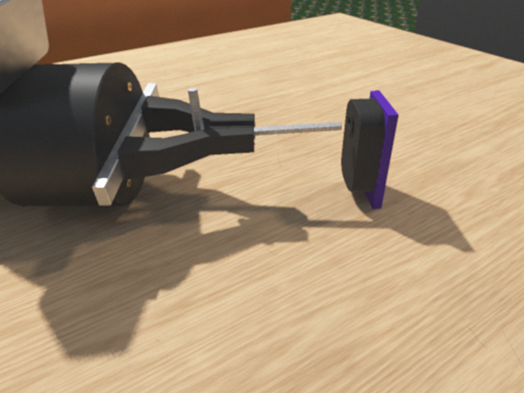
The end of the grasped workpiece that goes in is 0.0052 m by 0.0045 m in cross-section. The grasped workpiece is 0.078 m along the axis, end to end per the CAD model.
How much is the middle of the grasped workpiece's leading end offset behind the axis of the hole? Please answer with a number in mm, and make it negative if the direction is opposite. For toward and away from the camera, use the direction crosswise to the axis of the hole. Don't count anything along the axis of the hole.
-3
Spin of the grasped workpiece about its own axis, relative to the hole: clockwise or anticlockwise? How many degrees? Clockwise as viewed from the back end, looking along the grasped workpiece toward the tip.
Hard to tell from this view: probably between 28° clockwise and 20° anticlockwise. I'd look again from closer, or from another side.
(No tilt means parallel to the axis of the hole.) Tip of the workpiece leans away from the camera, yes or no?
No
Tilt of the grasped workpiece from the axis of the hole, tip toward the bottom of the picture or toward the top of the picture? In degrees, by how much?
1° up
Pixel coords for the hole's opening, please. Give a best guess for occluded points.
[349, 122]
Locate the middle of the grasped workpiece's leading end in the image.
[340, 126]
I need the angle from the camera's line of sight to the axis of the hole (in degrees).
75
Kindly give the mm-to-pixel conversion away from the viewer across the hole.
0.5
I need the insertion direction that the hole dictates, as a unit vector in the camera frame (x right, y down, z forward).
[1.00, -0.04, 0.02]
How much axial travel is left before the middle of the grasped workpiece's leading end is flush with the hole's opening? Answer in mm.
5 mm
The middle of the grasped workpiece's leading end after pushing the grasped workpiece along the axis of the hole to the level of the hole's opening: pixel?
[350, 125]
